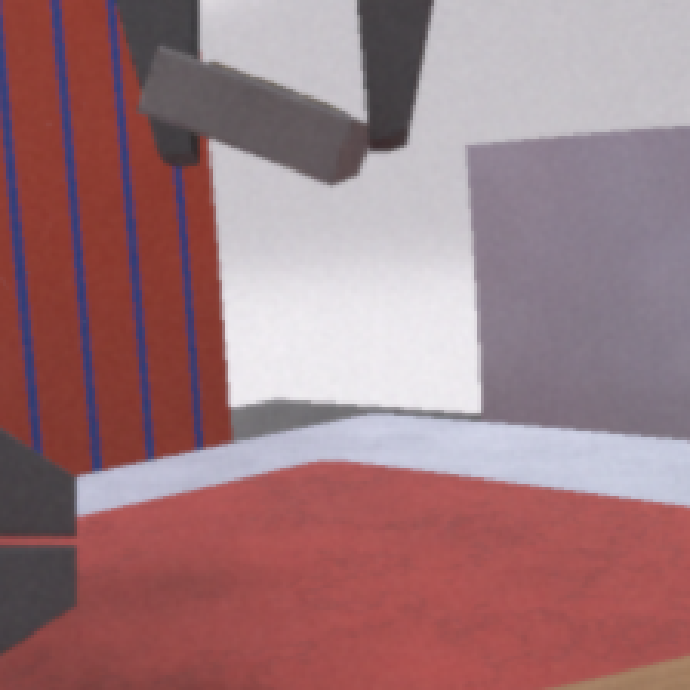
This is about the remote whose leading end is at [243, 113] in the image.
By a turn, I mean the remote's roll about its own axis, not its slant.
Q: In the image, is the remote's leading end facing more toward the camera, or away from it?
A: Toward
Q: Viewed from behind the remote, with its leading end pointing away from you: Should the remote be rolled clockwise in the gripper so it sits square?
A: Yes
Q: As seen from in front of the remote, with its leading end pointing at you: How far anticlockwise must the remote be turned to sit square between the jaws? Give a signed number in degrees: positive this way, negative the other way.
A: 26
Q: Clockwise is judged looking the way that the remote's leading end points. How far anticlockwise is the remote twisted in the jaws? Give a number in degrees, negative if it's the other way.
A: 26
